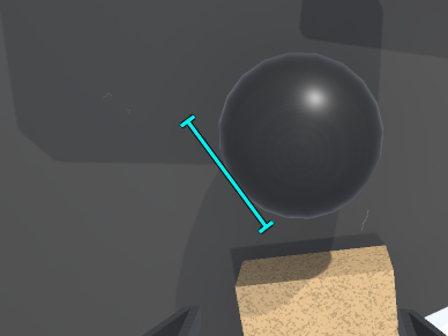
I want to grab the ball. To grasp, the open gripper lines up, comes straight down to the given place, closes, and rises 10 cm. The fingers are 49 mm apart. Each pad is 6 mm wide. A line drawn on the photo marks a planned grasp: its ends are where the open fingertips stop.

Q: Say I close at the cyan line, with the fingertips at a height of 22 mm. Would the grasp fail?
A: Yes
